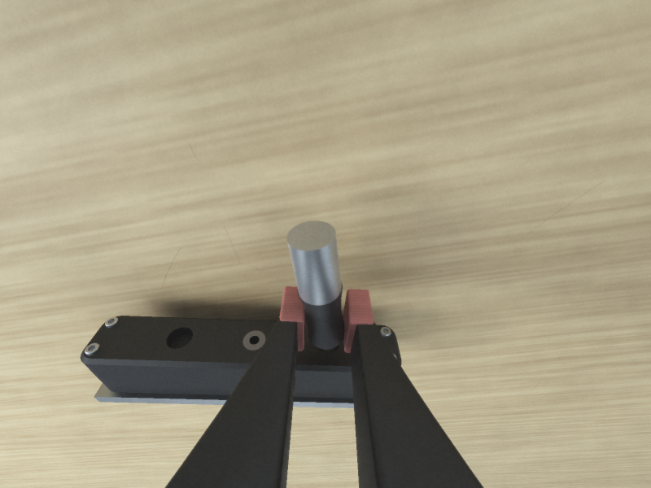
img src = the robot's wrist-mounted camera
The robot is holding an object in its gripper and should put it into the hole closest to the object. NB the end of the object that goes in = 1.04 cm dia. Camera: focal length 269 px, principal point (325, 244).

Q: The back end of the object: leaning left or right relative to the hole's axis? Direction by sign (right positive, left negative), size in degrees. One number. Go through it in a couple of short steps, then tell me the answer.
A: Tip at (328, 339)
50 mm back along its center line: (313, 250)
If it were straight, that would be at (338, 249)
The difference has a component of 24.8 px left
At about 3.21 px/mm, that's 24.8 / 3.21 = 7.7 mm
Its back end leans asin(7.7 / 50) = 9° that way, so its tip points right
Answer: -9
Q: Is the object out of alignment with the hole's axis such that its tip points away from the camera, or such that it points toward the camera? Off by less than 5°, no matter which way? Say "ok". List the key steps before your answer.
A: Tip at (328, 339)
50 mm back along its center line: (313, 250)
If it were straight, that would be at (338, 249)
The difference has a component of 2.4 px toward the camera
At about 2.06 px/mm, that's 2.4 / 2.06 = 1.2 mm
Its back end leans asin(1.2 / 50) = 1° that way, so its tip points away from the camera
Answer: ok
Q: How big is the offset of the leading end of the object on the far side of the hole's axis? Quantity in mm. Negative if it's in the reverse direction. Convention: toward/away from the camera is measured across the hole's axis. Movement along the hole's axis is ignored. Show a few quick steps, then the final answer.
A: Tip at (328, 339), hole at (327, 342)
Gap along the axis ≈ 8.9 mm
Pushed straight in, it lands at (326, 350)
Its miss has a component of 7.7 px toward the camera
Scale that way ≈ 2.02 px/mm
Offset = 7.7 / 2.02 = 3.8 mm
Answer: -3.8
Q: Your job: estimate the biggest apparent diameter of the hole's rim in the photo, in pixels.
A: 24
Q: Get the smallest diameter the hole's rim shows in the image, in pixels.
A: 21
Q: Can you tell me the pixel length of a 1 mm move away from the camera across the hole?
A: 2.0
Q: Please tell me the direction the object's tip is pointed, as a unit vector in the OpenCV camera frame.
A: [0.10, 0.77, 0.62]
